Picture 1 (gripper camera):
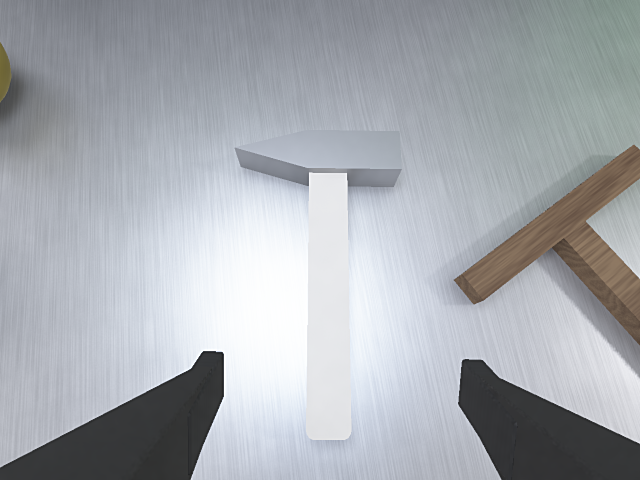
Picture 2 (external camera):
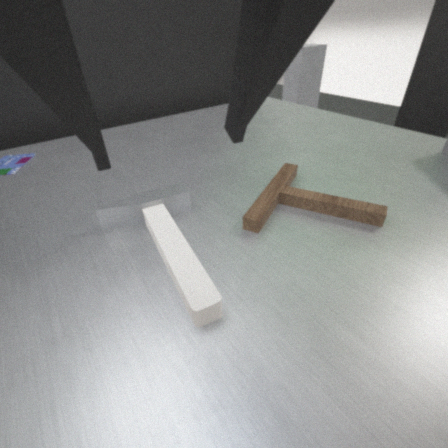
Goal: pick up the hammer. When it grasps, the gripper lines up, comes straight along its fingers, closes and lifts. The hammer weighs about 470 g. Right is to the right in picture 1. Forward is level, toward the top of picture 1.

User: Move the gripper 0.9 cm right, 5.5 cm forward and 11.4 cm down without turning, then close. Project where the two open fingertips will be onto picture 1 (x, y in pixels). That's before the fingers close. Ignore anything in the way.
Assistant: (281, 276) and (400, 280)

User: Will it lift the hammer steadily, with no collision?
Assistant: No.

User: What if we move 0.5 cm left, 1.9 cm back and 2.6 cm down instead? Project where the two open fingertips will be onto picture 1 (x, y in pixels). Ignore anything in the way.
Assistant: (220, 431) and (424, 437)

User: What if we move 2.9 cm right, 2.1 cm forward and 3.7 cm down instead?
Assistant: (320, 318) and (496, 324)

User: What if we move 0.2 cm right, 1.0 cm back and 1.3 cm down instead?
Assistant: (237, 406) and (456, 413)

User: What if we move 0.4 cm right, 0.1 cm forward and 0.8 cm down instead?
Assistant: (241, 371) and (461, 377)

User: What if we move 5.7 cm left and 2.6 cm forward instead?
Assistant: (45, 288) and (271, 295)

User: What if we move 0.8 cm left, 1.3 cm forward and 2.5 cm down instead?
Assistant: (217, 336) and (411, 343)
